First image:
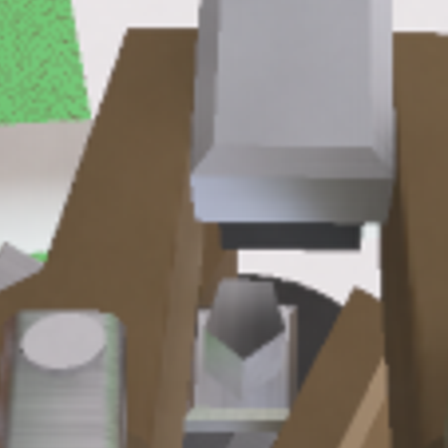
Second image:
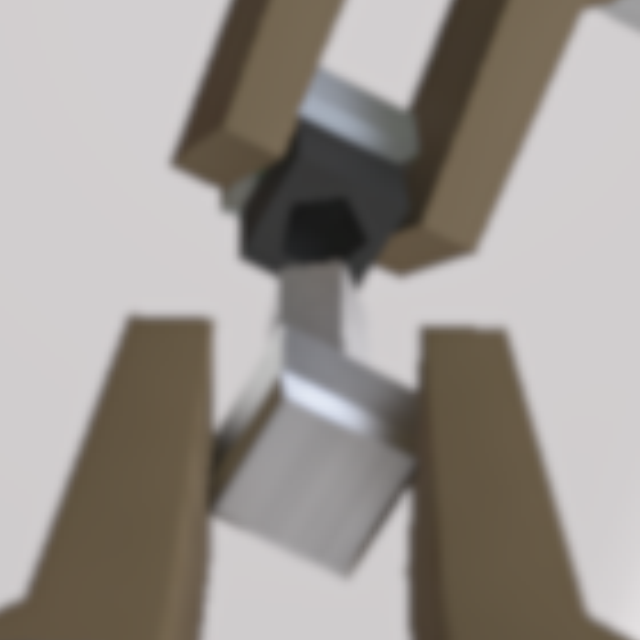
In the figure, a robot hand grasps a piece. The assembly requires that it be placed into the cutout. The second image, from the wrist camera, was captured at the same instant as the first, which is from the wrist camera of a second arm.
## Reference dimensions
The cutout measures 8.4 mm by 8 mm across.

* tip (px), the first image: [245, 315]
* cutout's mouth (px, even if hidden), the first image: [292, 180]
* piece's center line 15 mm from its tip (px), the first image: [242, 353]
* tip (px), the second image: [315, 304]
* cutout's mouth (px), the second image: [323, 234]
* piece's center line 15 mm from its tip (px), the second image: [315, 401]
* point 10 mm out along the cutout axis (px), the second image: [327, 284]
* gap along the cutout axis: 25.5 mm
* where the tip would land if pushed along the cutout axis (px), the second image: [307, 173]
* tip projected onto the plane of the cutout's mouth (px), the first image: [240, 234]
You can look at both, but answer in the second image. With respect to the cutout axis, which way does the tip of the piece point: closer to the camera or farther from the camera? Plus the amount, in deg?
1.0° farther
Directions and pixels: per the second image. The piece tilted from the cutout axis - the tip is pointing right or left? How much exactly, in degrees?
1.8° right
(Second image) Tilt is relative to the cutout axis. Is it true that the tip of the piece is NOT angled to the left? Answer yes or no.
yes
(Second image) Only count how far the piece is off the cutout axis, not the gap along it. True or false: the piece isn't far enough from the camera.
True
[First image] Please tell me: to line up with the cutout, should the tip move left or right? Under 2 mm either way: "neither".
right
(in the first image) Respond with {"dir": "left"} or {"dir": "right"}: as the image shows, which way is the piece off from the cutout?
{"dir": "left"}
